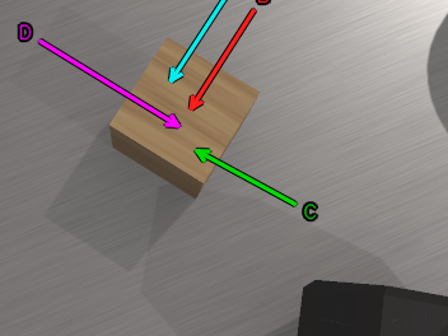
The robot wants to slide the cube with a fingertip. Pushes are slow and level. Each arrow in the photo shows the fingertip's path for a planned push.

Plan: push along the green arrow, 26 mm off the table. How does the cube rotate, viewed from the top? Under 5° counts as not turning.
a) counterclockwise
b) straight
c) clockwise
c
